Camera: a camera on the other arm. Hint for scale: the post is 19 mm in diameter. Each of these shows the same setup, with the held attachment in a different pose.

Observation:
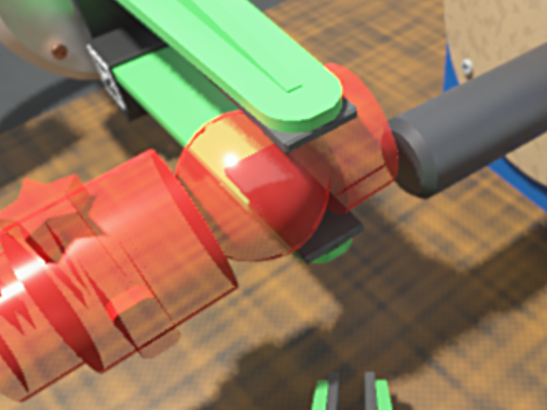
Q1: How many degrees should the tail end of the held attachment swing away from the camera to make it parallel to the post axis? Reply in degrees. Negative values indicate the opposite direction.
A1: -2
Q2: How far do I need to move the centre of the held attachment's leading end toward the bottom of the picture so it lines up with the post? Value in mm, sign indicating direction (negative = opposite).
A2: 11
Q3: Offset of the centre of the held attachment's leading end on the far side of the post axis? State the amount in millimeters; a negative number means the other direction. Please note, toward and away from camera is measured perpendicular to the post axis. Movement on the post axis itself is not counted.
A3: -1

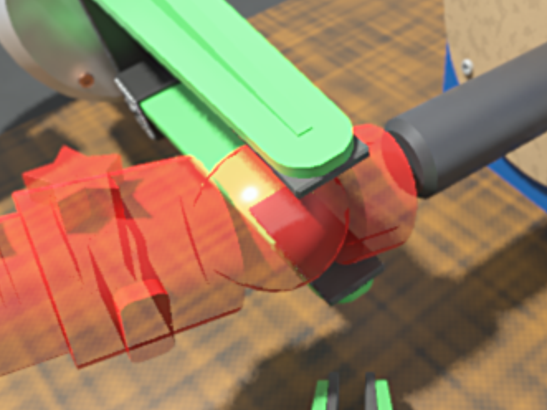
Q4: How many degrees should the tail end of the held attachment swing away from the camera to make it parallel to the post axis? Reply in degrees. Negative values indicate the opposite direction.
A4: 9
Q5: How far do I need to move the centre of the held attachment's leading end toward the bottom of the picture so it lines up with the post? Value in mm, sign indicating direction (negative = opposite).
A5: -2
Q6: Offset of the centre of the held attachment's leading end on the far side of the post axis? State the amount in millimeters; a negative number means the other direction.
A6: 3

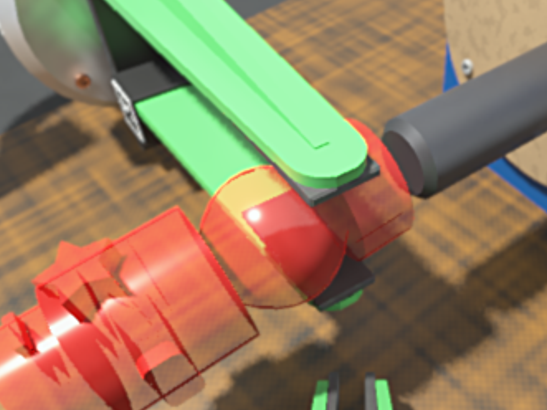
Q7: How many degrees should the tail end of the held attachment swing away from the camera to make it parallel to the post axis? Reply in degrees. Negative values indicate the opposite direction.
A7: -4
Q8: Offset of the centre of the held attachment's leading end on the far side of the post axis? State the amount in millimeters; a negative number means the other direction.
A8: 2

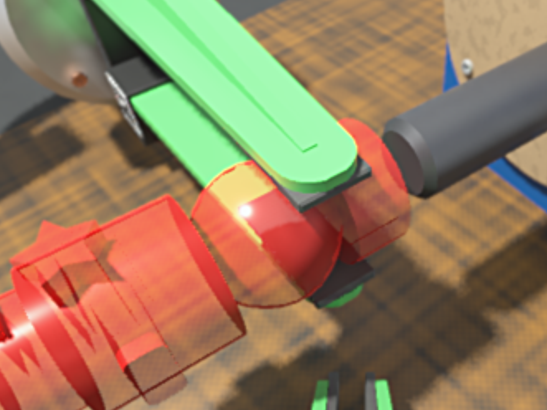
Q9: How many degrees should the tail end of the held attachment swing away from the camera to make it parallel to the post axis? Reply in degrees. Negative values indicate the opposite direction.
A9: 0
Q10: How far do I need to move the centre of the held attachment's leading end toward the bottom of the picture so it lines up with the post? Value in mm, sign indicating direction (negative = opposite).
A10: 0
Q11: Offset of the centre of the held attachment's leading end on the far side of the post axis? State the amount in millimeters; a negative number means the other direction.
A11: 0

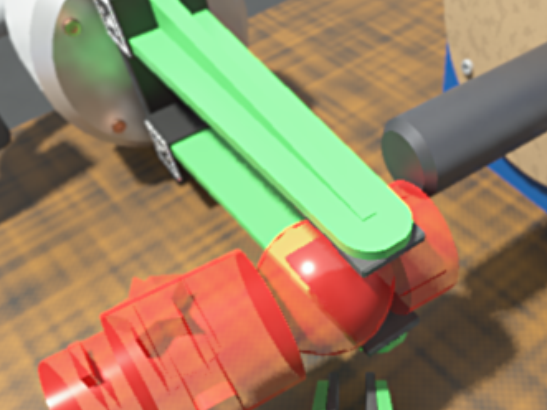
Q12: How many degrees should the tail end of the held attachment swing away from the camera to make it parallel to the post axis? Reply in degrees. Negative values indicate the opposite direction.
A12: -1
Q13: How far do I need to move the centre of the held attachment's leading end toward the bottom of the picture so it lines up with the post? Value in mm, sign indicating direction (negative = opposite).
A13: -16
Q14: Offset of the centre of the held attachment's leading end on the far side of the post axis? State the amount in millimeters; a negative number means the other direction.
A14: 6

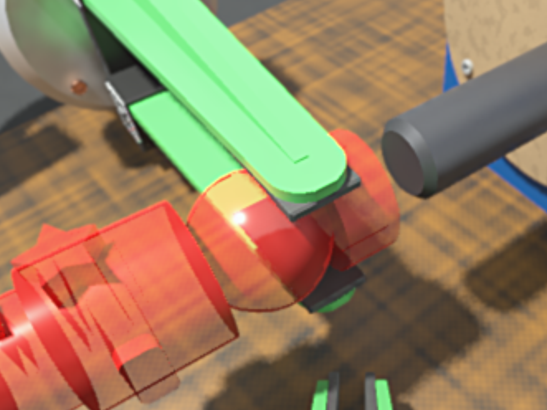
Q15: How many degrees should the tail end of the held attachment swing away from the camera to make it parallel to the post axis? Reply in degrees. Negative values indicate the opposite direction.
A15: 1
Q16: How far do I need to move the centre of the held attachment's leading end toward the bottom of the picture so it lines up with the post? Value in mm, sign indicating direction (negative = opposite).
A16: -1
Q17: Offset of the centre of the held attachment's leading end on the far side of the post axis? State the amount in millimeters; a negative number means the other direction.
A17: 4

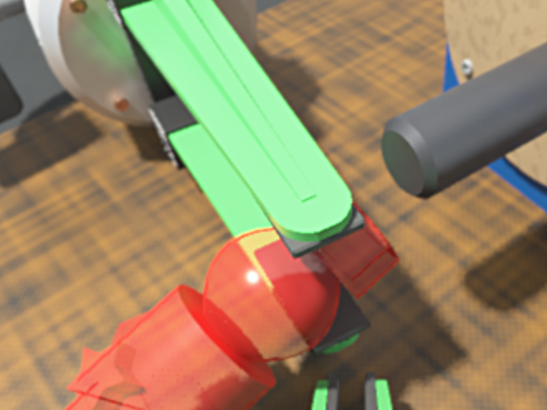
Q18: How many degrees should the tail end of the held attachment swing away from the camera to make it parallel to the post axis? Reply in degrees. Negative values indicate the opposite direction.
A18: -16
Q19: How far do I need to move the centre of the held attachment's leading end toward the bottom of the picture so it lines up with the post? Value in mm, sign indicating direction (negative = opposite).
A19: -5
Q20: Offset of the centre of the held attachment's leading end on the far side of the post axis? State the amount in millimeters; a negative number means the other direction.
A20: 6

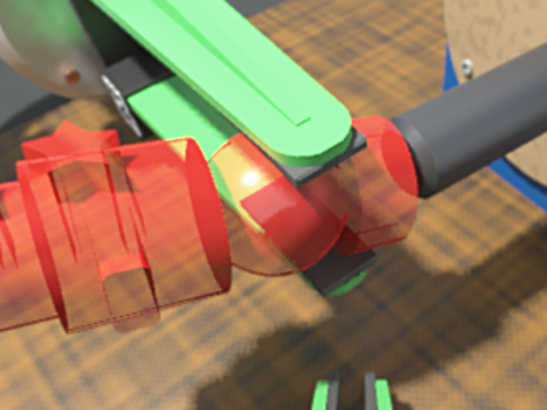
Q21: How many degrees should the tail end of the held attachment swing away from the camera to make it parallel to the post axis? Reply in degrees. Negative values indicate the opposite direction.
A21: 3
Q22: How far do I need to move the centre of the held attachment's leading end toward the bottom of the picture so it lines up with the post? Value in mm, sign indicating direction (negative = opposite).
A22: -1
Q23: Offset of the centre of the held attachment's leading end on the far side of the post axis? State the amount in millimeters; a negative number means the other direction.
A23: 2
